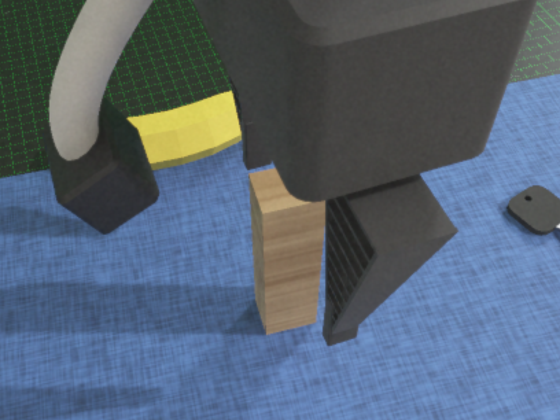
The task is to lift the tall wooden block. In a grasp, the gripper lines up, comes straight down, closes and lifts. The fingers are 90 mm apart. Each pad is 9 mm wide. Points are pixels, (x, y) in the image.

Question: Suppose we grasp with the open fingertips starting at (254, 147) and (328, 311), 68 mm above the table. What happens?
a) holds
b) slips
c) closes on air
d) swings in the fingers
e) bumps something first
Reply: a
